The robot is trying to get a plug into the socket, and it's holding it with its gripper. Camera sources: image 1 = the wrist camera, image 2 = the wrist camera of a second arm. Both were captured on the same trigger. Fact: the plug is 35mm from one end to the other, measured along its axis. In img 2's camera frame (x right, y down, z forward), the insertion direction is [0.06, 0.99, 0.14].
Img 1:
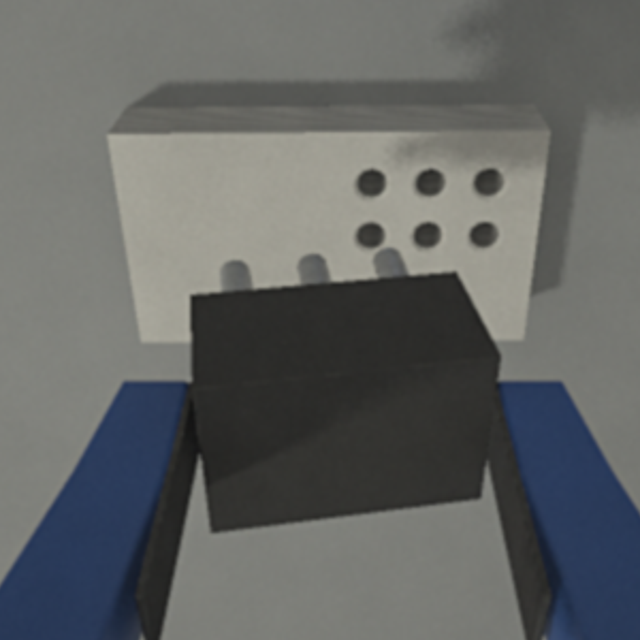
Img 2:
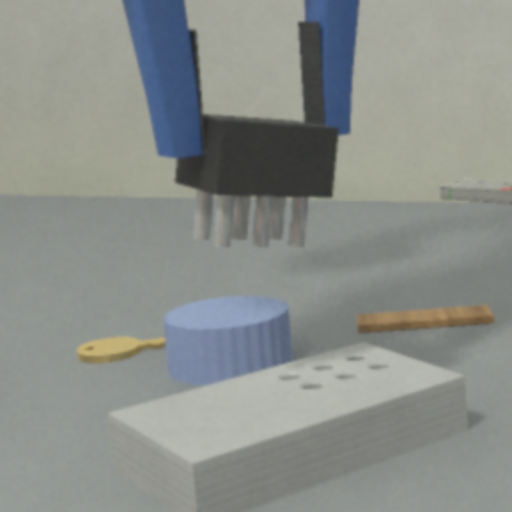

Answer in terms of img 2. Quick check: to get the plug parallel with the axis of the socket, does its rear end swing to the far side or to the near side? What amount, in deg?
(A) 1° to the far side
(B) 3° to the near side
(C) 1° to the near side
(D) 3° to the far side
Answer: B

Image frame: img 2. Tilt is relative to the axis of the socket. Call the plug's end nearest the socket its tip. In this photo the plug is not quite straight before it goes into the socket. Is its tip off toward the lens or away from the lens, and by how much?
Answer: Toward the lens, 3°

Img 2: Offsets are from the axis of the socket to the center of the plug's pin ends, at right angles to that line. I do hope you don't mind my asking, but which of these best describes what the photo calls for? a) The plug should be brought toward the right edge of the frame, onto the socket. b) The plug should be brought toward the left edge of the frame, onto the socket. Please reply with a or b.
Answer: a

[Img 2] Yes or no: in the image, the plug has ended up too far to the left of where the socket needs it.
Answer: Yes

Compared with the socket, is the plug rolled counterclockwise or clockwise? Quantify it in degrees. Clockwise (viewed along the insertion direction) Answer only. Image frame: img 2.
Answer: 0°

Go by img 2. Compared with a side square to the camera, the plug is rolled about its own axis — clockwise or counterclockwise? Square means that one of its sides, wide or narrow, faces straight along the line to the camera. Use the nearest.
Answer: Counterclockwise

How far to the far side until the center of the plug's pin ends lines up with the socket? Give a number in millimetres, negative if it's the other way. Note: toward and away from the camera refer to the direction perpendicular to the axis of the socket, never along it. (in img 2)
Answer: 7.9

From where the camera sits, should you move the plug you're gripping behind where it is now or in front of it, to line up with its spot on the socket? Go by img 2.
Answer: Behind

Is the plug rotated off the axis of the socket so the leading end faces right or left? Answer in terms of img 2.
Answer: Left

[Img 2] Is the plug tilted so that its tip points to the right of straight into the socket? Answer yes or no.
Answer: no

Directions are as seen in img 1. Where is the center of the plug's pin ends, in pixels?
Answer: (312, 298)

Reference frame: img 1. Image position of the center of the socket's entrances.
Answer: (429, 211)

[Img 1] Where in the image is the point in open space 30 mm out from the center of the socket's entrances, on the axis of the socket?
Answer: (445, 283)

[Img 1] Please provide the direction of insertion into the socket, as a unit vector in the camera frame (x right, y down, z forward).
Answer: [0.00, -0.52, 0.85]

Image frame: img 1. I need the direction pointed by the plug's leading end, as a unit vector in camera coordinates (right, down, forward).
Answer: [-0.17, -0.55, 0.82]

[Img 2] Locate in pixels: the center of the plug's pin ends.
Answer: (249, 242)

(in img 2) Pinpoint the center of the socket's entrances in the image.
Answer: (335, 370)

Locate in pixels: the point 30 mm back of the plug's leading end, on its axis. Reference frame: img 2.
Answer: (258, 136)

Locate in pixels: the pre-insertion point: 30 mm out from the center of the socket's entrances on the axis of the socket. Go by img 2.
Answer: (328, 272)

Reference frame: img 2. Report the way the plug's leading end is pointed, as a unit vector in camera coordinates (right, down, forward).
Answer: [-0.10, 0.99, 0.08]

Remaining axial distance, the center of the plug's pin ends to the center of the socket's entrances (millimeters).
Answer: 42.4 mm

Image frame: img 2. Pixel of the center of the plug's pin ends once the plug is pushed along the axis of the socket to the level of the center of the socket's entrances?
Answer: (260, 386)

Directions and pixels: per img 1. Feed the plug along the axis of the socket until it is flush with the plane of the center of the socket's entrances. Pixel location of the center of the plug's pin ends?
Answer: (318, 190)

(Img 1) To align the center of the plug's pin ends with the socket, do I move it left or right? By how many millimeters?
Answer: Right, 22.4 mm

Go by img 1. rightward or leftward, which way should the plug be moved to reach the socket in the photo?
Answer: rightward
